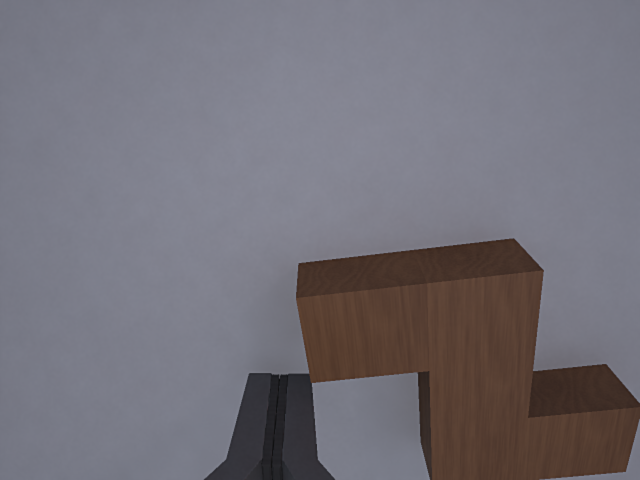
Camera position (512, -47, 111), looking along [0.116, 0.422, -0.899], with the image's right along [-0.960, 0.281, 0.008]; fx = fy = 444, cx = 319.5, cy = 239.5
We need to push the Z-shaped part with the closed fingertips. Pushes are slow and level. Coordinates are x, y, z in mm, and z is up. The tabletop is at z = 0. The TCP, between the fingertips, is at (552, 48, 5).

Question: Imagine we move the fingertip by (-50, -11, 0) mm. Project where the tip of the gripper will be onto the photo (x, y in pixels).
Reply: (432, 318)

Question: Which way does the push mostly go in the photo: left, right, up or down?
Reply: right

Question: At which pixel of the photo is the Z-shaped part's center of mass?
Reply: (470, 372)

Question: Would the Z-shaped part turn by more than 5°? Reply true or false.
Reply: true
